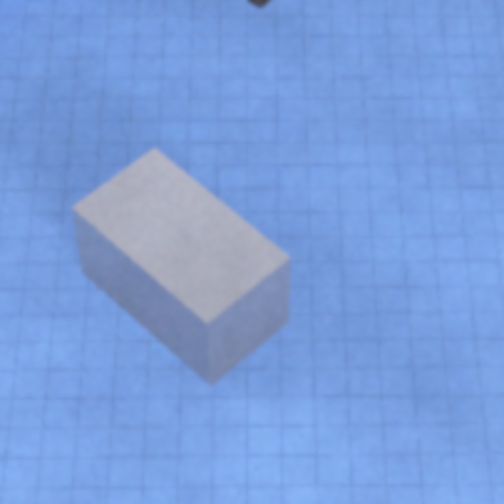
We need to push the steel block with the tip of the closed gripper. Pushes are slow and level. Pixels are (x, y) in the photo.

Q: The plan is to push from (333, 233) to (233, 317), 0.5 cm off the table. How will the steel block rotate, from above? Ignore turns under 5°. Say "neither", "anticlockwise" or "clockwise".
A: clockwise
